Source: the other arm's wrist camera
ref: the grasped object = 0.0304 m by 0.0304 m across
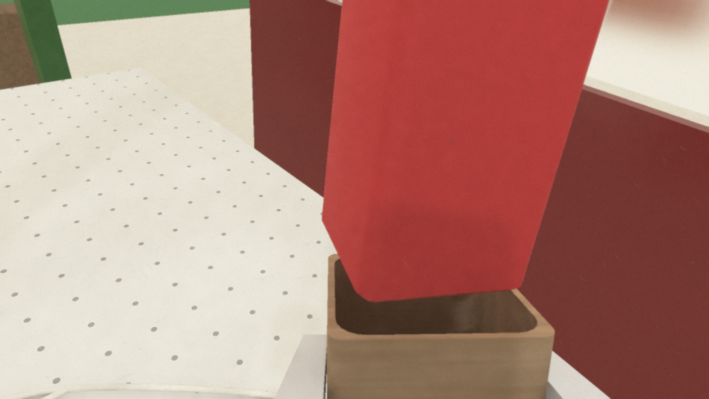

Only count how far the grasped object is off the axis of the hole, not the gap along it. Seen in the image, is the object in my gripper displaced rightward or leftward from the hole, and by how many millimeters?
Leftward, 2.3 mm

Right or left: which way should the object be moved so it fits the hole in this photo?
right

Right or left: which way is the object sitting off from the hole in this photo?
left

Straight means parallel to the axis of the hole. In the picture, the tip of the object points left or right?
left

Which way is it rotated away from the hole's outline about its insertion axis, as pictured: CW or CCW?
CCW

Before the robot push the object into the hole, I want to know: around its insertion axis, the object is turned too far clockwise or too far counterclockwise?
Too far counterclockwise

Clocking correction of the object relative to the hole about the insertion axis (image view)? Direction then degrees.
CW 14 deg

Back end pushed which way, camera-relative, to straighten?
Away from the camera.

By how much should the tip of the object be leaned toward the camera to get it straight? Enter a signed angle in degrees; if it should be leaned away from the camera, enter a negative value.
8°
